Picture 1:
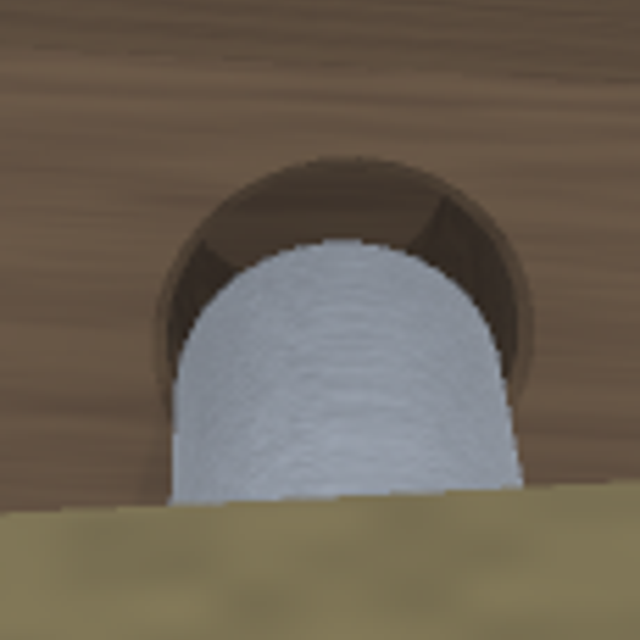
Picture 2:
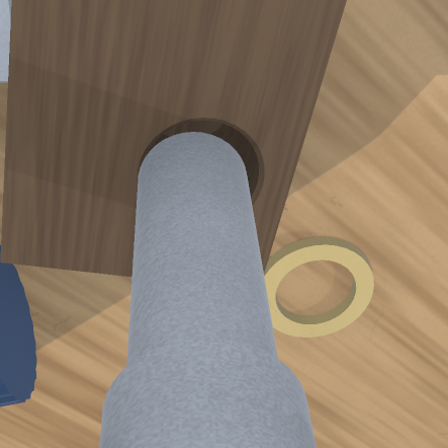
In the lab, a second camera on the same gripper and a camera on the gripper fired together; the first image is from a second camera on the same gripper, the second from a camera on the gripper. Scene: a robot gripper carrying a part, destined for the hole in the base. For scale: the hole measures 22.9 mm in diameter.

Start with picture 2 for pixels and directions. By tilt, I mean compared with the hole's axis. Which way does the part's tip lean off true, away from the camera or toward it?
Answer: Away

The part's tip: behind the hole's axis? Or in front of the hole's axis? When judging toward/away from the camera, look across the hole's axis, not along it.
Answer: In front

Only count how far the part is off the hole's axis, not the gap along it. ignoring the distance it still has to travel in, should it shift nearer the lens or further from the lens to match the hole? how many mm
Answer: further from the lens, 1 mm

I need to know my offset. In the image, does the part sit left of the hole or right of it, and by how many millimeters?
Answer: Left of it, 2 mm

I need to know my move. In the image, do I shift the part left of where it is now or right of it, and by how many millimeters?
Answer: Right of it, 2 mm

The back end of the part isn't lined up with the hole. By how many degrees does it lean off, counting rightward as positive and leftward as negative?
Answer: -2°

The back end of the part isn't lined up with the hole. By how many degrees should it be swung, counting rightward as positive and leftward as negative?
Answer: +2°
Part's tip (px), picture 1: (338, 396)
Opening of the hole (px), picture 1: (343, 346)
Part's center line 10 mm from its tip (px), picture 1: (344, 472)
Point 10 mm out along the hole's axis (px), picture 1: (354, 412)
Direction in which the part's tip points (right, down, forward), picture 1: [0.00, -0.62, 0.79]
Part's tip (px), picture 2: (192, 183)
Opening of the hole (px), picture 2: (200, 177)
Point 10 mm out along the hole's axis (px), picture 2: (205, 204)
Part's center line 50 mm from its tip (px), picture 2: (201, 351)
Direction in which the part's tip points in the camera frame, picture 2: [0.00, -0.62, 0.79]
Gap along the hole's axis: 3 mm
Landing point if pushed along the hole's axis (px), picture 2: (191, 174)
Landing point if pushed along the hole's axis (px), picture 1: (335, 374)

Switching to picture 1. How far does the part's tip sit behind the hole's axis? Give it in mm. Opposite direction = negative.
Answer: 2

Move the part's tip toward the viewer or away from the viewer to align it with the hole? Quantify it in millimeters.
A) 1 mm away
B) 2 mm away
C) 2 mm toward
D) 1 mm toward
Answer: C

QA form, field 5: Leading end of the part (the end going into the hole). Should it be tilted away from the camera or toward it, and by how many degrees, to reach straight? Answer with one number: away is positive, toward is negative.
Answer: 2°
